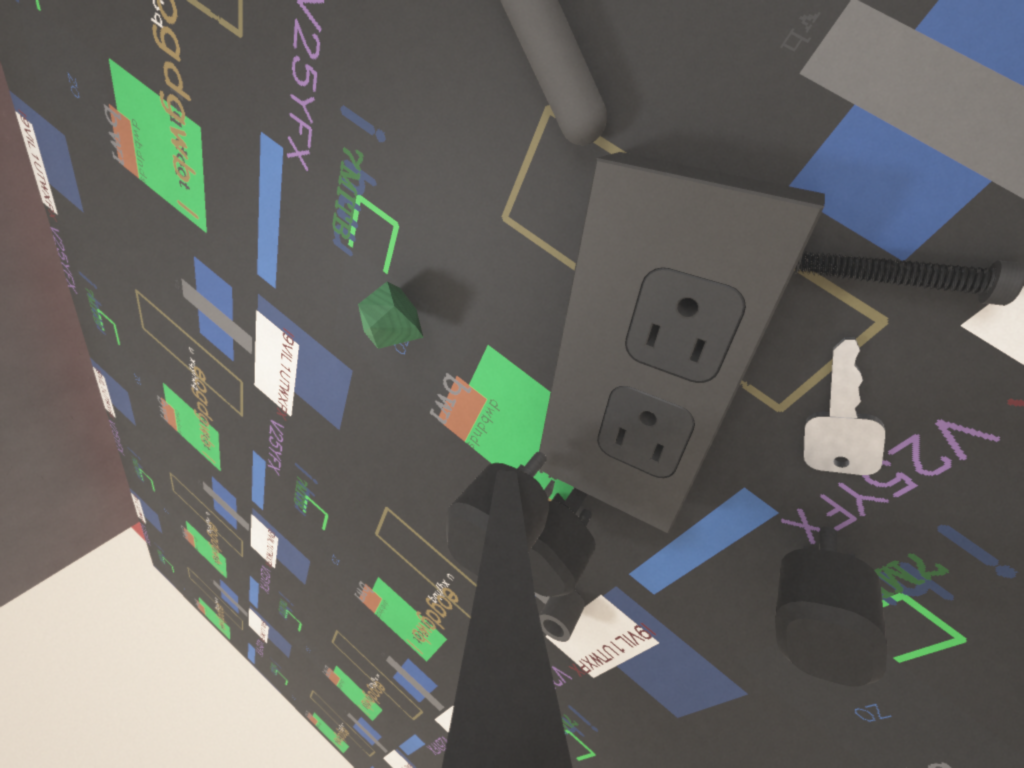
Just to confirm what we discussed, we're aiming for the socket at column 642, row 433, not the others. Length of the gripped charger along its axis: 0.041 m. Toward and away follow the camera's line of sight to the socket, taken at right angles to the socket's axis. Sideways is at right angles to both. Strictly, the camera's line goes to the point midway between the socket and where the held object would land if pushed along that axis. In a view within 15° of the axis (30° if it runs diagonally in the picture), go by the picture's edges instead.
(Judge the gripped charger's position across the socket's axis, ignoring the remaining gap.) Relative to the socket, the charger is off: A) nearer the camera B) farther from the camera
B

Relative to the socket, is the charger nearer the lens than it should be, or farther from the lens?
Farther

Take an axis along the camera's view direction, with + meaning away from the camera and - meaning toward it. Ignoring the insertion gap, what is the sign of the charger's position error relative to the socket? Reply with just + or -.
+

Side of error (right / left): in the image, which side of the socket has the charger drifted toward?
Left
